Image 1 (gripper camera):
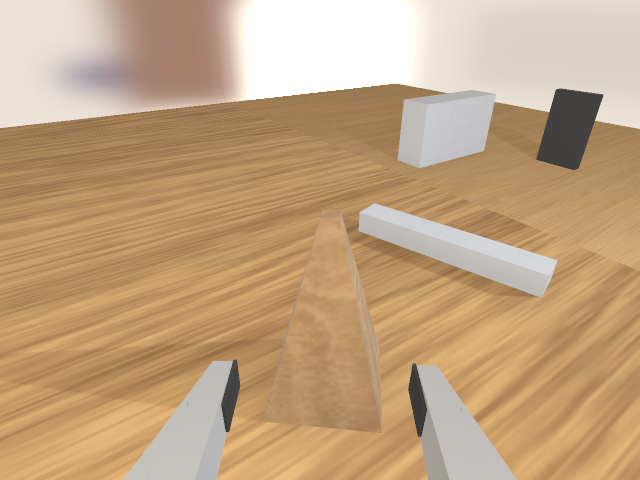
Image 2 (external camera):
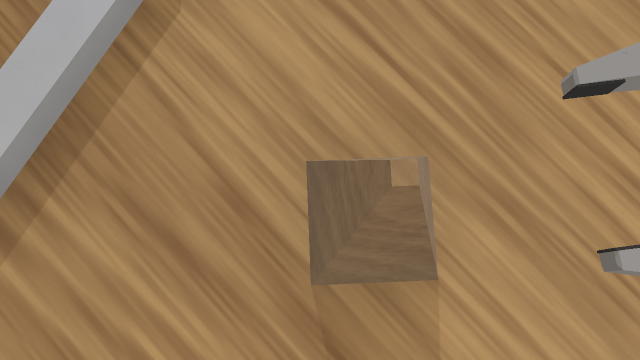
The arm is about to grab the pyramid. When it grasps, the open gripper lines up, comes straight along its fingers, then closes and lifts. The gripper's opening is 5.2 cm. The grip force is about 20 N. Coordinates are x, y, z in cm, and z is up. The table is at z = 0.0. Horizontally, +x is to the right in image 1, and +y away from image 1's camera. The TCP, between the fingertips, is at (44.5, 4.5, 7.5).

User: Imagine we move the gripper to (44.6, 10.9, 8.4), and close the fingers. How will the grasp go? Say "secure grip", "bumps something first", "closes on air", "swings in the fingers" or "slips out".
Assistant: secure grip
